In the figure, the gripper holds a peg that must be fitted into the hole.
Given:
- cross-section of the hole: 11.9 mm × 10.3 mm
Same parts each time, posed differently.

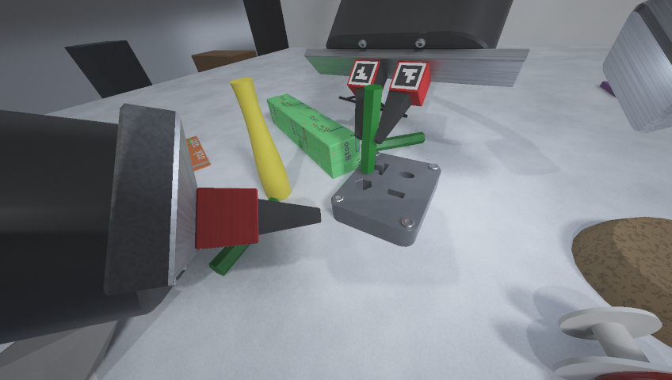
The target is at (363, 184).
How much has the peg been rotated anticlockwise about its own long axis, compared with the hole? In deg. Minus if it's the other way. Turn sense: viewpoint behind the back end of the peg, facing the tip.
-2

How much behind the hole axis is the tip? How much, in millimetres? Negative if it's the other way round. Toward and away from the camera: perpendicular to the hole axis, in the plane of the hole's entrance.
12.7

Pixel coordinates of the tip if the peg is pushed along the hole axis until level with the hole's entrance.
(367, 172)

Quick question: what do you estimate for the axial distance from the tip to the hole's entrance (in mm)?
3.1

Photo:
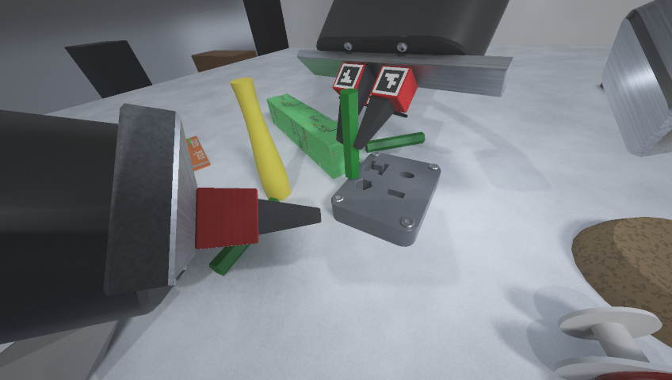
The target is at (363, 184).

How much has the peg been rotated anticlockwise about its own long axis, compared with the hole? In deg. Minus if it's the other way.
-5

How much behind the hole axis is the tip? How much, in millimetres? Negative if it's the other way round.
7.1

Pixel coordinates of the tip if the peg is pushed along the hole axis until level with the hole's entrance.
(352, 178)

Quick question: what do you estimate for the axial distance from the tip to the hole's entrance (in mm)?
3.0

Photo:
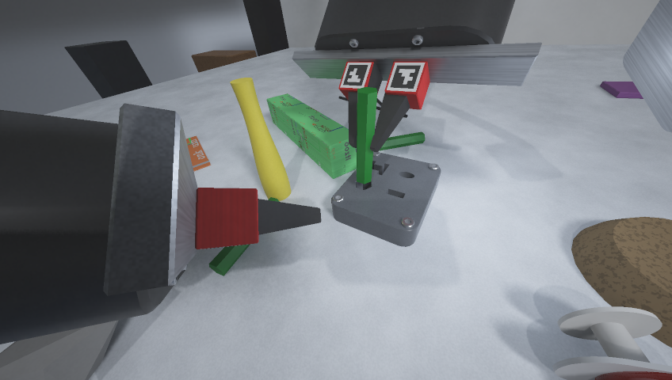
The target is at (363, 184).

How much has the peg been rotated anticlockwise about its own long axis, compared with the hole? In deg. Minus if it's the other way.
-1

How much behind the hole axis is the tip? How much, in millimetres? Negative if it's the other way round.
-1.6

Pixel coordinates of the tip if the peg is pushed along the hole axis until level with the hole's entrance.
(363, 185)

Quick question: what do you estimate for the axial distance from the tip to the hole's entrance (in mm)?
5.6

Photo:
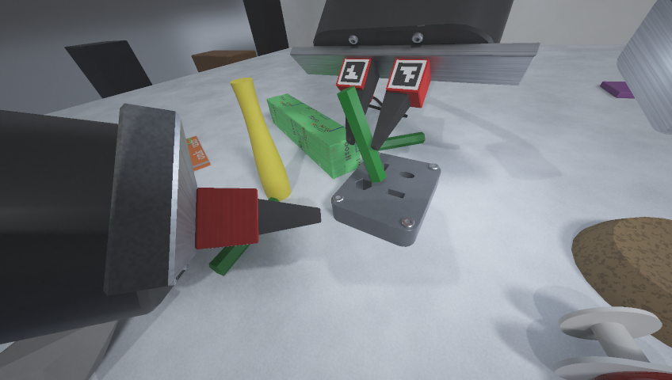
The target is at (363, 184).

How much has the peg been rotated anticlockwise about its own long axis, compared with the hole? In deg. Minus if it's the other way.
8

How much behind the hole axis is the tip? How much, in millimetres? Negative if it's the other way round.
-4.2

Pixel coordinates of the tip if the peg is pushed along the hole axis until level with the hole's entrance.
(377, 188)

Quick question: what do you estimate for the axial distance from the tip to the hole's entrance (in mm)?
8.4

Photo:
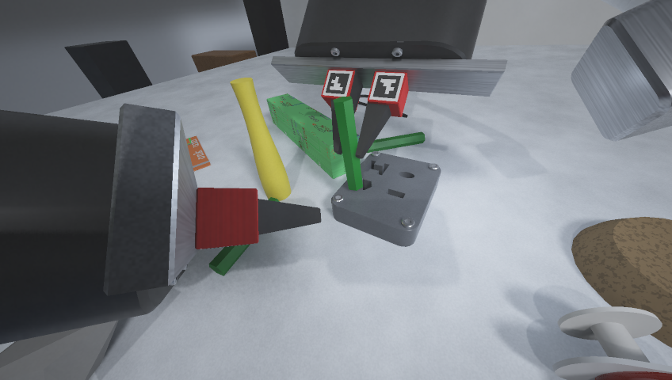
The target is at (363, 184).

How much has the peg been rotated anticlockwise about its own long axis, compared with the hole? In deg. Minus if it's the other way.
5

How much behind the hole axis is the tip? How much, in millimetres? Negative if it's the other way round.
-4.1

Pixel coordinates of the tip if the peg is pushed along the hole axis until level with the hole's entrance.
(355, 188)

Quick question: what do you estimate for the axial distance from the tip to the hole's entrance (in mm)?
1.9
